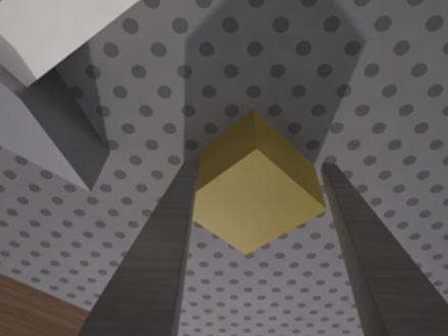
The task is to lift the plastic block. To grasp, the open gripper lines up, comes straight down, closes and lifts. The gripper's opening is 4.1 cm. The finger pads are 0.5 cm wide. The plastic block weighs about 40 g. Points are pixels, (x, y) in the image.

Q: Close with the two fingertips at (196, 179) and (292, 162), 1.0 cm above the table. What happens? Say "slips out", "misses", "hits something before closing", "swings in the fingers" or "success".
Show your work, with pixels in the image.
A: Way in: a finger hits the plastic block at (305, 191).
Answer: hits something before closing
